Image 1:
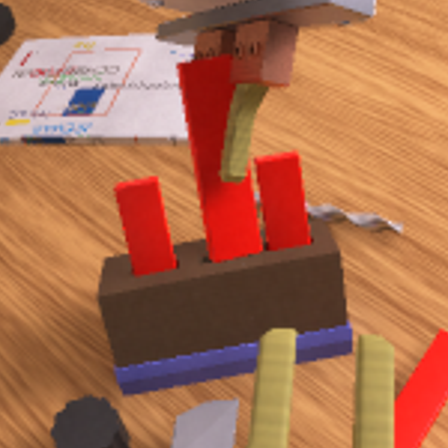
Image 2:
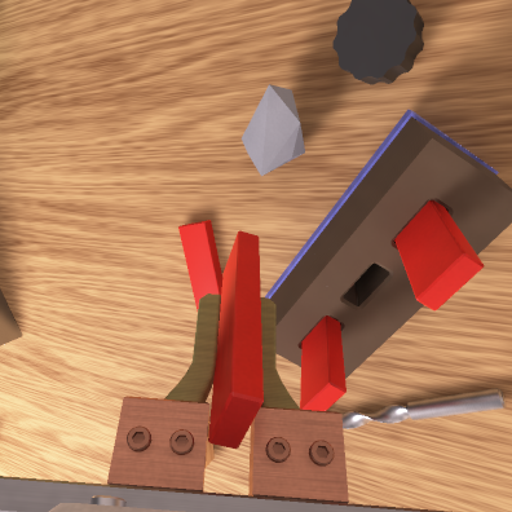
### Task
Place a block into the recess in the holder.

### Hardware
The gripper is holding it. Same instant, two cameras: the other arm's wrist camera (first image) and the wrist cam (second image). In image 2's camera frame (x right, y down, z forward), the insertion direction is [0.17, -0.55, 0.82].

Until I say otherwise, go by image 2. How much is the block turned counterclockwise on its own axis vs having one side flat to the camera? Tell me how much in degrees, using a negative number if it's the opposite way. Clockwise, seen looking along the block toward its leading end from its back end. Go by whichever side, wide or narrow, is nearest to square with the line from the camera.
-16
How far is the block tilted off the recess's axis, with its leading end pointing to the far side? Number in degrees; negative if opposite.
-5
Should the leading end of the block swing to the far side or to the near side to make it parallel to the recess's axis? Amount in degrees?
Far side, 5°
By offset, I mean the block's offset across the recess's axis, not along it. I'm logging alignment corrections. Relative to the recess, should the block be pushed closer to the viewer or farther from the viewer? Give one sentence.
It should be pushed farther from the viewer.
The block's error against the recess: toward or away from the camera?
Toward
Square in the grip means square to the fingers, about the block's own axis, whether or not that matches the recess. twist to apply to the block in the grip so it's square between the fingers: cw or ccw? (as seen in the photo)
ccw
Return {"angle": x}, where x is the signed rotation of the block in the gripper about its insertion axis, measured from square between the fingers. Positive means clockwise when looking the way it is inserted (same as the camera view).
{"angle": 14}
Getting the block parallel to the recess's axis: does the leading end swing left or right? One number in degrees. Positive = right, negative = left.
6
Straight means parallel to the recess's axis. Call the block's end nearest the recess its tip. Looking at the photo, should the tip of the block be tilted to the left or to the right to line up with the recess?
To the right.
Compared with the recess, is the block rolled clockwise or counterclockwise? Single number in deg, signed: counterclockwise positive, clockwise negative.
12
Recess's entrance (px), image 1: [221, 255]
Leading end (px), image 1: [236, 256]
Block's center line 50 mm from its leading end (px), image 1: [208, 86]
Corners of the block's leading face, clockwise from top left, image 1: [211, 259], [256, 248], [261, 252], [215, 263]
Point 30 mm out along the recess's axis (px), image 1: [207, 175]
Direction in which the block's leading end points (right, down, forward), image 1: [0.13, 0.90, 0.41]
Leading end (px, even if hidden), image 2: [240, 255]
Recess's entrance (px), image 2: [366, 287]
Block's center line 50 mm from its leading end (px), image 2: [235, 390]
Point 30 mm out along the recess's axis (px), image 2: [377, 344]
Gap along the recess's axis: 0.0167 m
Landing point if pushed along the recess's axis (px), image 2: [247, 231]
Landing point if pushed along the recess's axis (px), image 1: [245, 305]
